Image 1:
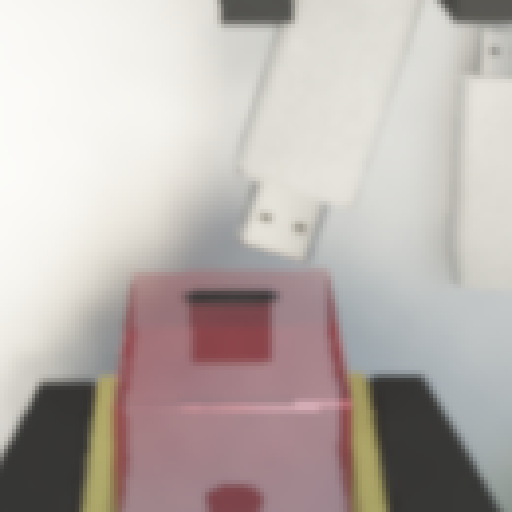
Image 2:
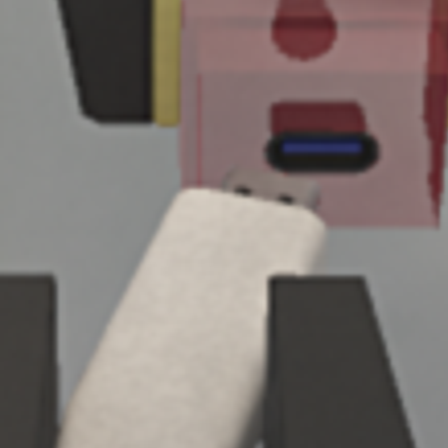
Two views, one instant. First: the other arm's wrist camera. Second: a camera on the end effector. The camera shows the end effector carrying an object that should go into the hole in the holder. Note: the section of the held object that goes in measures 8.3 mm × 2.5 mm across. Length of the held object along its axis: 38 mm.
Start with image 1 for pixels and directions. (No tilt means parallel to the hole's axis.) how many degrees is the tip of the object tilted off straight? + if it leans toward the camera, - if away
+9.0°

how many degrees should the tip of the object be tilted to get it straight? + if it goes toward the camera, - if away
-9.0°

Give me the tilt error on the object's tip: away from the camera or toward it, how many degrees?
Toward the camera, 9.0°

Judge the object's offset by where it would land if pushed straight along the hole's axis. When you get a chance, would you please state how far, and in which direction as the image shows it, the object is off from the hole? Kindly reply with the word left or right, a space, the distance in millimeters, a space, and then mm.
right 4.3 mm

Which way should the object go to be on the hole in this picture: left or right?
left

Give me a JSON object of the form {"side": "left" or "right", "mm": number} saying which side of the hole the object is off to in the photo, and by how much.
{"side": "right", "mm": 4.3}

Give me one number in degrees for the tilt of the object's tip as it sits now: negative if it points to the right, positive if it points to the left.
+18.3°

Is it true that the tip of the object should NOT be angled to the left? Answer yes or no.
yes
